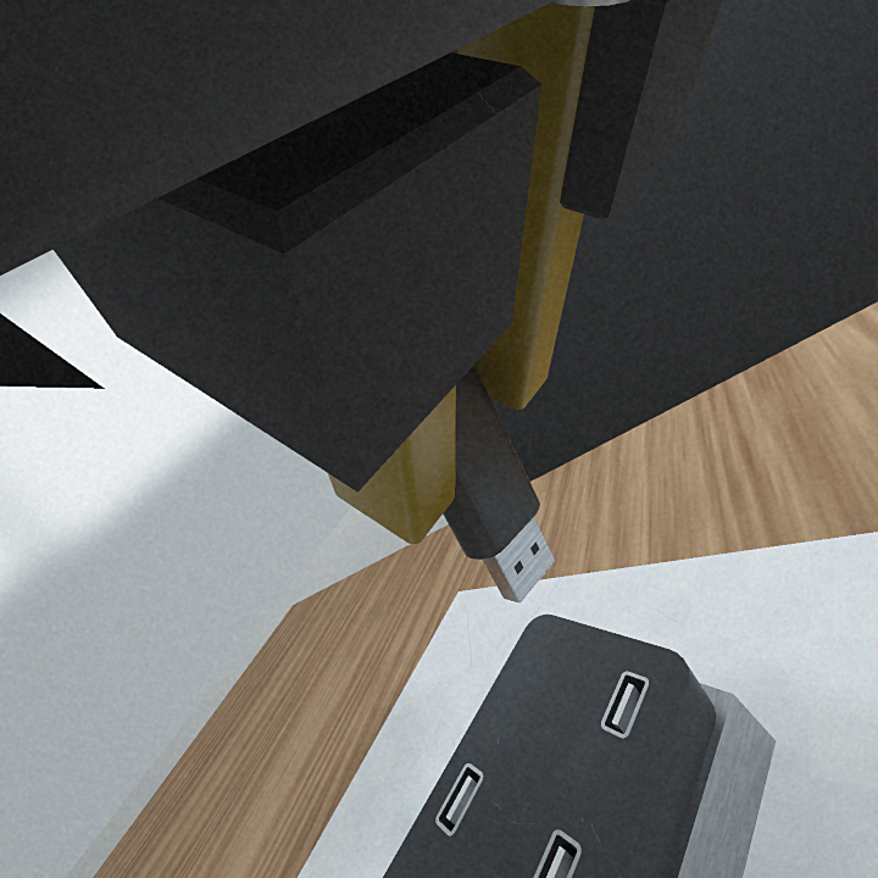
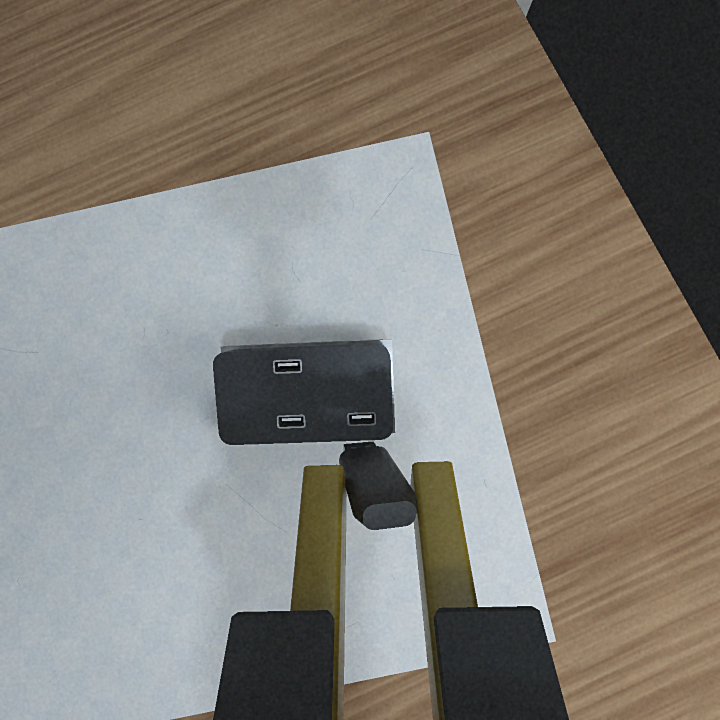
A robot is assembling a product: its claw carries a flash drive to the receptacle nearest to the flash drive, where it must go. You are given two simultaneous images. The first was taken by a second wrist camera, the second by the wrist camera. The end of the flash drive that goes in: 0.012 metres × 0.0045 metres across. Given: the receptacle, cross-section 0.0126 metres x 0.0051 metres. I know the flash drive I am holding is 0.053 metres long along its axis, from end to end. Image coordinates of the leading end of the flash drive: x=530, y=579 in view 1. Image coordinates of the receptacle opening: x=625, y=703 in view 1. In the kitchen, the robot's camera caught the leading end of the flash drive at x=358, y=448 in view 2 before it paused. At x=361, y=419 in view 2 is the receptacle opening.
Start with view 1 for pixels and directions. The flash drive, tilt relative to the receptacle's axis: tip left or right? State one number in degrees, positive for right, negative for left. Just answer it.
-9
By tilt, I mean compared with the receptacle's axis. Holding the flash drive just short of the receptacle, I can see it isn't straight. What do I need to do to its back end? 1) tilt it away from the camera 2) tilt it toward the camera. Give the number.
2
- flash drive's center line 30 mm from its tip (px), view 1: x=461, y=446
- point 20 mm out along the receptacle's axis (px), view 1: x=584, y=650
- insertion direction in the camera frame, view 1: [0.56, 0.74, 0.36]
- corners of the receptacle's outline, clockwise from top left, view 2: x=348, y=414, x=374, y=413, x=374, y=423, x=349, y=424
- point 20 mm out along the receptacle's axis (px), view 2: x=360, y=430
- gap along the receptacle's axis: 43.1 mm
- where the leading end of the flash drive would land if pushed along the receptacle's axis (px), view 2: x=361, y=419
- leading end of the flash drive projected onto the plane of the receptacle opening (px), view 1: x=625, y=703
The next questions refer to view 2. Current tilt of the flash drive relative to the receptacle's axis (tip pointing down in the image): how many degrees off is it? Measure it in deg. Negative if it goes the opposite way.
0
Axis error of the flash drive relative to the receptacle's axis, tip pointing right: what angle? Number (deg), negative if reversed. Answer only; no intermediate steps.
-10
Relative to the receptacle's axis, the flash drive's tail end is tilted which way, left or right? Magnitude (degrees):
right, 10°
